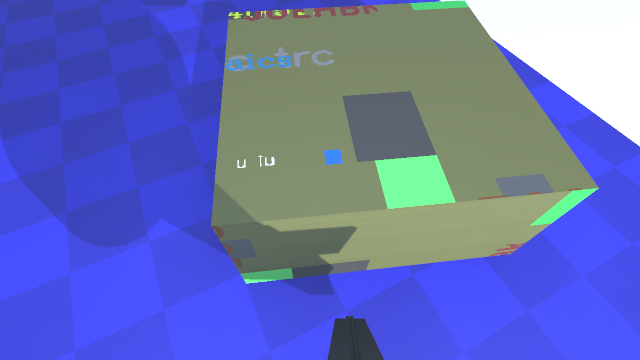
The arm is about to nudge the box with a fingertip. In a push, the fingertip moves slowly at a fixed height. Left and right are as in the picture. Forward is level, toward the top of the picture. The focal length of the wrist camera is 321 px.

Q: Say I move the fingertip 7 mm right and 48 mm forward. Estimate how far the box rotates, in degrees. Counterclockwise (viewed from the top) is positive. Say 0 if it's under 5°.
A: 0

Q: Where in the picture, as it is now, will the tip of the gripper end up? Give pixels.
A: [361, 201]

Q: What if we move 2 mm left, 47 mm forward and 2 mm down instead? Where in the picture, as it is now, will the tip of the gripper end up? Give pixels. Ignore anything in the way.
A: [337, 205]
